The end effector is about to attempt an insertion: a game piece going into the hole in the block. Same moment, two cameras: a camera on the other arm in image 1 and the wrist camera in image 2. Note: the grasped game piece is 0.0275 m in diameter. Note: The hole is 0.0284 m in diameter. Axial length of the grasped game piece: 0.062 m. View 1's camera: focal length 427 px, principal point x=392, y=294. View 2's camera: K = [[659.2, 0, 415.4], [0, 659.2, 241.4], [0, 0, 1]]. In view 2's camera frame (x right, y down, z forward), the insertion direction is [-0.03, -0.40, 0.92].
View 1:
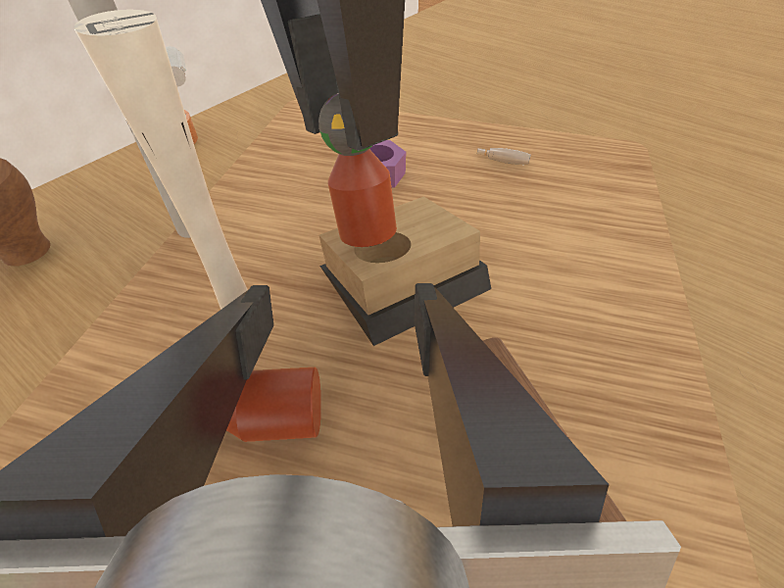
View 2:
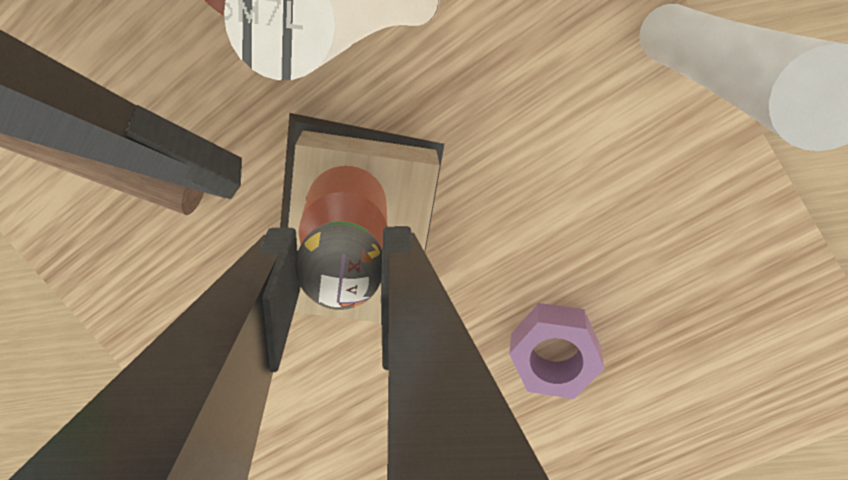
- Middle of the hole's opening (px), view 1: x=382, y=246
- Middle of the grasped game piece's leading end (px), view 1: x=368, y=232
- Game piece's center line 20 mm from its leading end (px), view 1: x=361, y=193
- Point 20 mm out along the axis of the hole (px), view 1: x=377, y=210
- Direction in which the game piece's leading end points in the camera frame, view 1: [0.12, 0.79, 0.61]
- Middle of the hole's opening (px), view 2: x=343, y=208
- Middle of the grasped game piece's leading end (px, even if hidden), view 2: x=346, y=203
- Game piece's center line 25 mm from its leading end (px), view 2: x=343, y=230
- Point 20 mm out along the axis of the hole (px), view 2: x=340, y=229
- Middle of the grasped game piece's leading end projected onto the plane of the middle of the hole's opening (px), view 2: x=348, y=193
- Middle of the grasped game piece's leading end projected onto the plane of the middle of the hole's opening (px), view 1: x=371, y=249
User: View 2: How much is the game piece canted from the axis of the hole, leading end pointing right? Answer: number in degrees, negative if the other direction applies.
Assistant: -1.4
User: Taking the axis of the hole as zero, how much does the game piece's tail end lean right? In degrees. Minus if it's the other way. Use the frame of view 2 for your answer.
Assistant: +1.4
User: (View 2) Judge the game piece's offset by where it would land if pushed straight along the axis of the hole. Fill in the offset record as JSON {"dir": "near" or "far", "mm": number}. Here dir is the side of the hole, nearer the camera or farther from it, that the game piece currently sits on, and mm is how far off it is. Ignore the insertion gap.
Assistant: {"dir": "near", "mm": 6.0}
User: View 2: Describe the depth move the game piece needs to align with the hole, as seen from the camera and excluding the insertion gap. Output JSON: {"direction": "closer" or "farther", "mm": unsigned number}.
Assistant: {"direction": "farther", "mm": 6.0}
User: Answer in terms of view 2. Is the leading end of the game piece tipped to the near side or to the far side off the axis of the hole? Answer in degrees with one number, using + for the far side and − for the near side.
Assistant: +0.4
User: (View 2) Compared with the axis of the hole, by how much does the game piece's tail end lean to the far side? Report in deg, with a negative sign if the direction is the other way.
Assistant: -0.4
